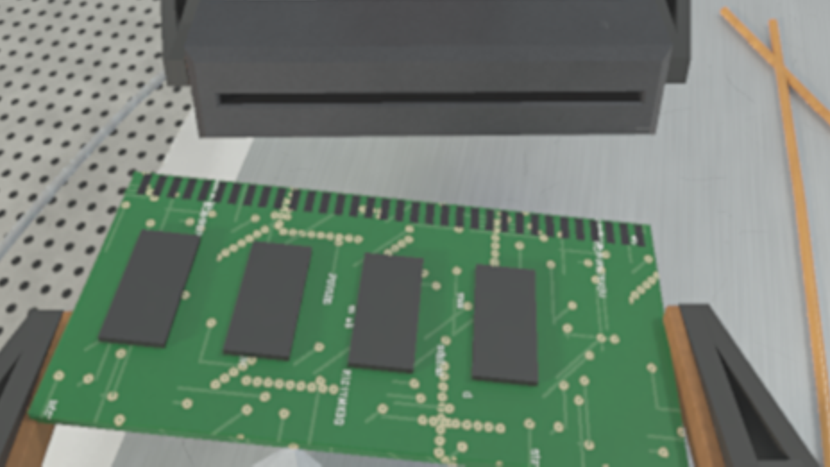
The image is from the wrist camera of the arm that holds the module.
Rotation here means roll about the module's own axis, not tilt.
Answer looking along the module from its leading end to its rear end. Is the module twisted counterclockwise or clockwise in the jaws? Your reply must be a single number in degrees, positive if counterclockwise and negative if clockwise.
+3

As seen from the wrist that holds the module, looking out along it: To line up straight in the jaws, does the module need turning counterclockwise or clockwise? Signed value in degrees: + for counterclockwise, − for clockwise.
+3

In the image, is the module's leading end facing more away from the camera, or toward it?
Away

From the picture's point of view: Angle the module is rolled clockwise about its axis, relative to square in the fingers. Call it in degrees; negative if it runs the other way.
+3
